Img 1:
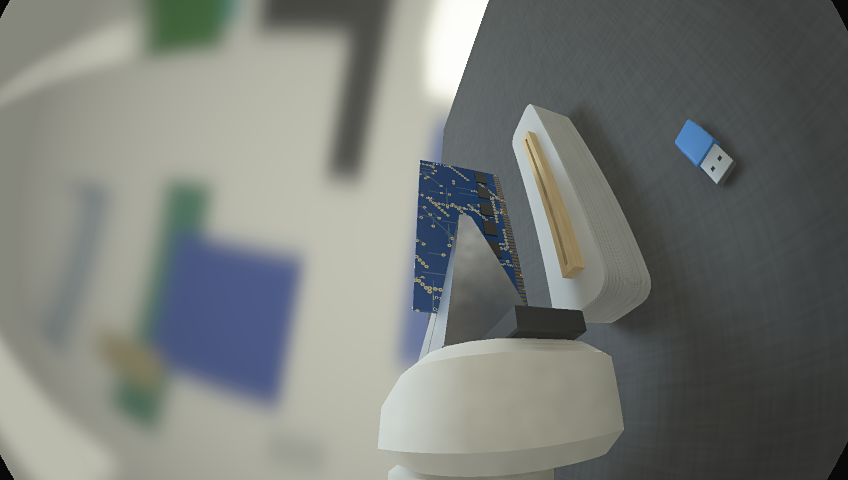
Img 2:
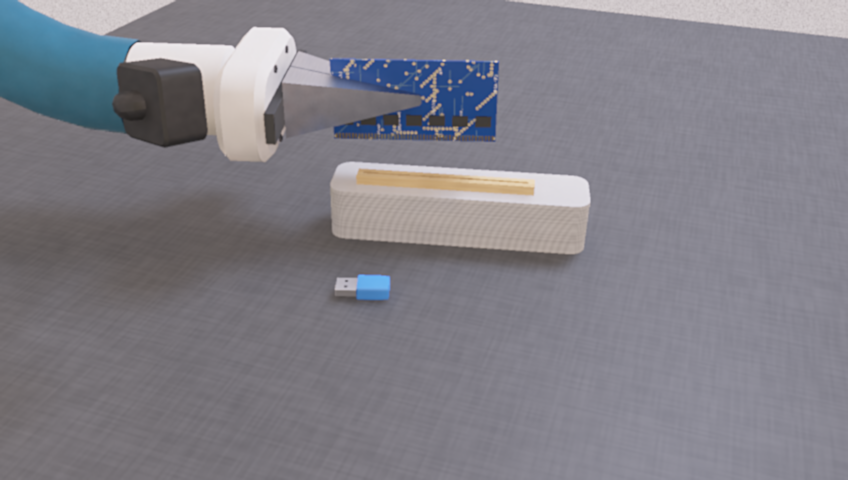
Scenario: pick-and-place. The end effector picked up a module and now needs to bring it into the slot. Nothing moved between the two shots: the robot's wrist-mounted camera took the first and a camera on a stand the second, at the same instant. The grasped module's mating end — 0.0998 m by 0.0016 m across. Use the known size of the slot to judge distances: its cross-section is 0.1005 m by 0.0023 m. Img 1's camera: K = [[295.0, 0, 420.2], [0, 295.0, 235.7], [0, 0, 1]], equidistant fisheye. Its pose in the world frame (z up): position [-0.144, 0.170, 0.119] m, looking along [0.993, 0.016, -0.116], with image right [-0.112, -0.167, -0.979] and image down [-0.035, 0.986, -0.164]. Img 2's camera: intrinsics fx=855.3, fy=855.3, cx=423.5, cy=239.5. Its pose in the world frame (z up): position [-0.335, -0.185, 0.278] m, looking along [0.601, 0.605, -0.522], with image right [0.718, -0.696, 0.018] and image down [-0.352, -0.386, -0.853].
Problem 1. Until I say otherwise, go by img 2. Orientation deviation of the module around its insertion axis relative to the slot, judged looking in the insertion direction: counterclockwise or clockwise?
counterclockwise
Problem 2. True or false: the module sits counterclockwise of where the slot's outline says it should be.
True.
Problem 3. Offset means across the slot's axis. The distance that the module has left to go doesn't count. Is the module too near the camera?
No
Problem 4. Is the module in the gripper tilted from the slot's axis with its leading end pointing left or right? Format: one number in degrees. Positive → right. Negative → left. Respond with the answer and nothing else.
+1
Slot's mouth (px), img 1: [543, 188]
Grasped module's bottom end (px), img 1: [512, 233]
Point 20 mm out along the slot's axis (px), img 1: [512, 180]
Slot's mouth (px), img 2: [445, 177]
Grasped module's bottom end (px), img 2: [414, 139]
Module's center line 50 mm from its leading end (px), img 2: [413, 62]
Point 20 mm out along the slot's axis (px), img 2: [446, 147]
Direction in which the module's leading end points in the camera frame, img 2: [0.00, 0.85, 0.52]
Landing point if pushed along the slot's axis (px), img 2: [414, 162]
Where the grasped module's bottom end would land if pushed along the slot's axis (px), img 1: [536, 238]
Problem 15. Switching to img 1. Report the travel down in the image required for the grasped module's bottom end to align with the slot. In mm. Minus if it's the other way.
-27.6
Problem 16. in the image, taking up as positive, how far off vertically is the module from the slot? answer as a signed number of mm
-27.6 mm
